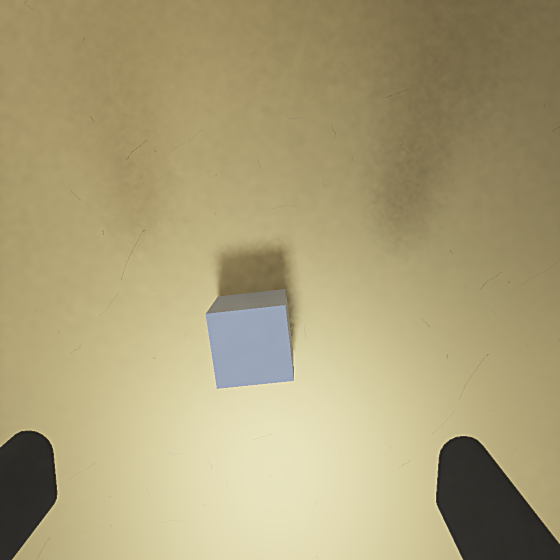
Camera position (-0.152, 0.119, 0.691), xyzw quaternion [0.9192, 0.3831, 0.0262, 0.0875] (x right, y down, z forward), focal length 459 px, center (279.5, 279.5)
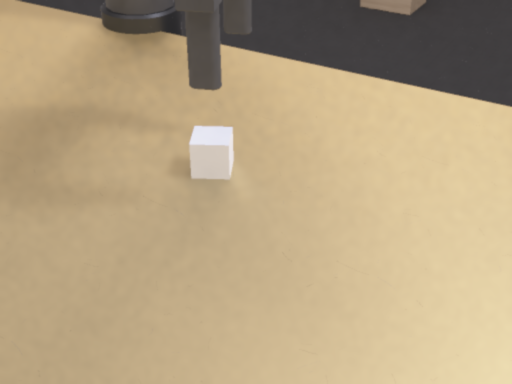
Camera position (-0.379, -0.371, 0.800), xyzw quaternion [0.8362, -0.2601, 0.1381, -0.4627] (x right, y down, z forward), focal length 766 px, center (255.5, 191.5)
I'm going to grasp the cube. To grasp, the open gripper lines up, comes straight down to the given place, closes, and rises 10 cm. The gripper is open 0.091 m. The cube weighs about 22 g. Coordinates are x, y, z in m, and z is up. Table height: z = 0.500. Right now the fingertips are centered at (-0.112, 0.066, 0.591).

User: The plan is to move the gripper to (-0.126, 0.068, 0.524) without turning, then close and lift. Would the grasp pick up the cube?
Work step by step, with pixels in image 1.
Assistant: Open fingertips: (121, 341) and (360, 343)
Their height above the table: 0.024 m
Way in: clear.
The fingers overlap it by 0.005 m from their tips.
Width at the pads: 0.029 m
Once gripped, the pads press on it about 5° from head-on.
Weight: about 22 g
Center of mass: (253, 335), 0.000 m horizontally from the middle of where it's gripped
The pads can hold that.
Answer: Yes

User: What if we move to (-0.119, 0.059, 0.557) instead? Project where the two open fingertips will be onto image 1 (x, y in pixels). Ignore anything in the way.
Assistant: (80, 406) and (370, 409)

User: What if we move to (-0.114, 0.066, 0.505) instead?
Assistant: (156, 348) and (370, 350)

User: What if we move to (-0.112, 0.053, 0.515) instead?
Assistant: (129, 380) and (353, 382)
